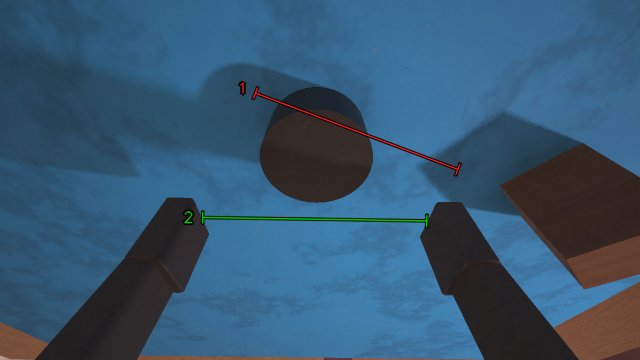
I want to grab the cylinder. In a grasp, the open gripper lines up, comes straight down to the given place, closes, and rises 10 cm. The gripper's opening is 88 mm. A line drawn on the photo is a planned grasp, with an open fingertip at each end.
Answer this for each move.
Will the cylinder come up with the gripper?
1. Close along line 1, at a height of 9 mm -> Yes
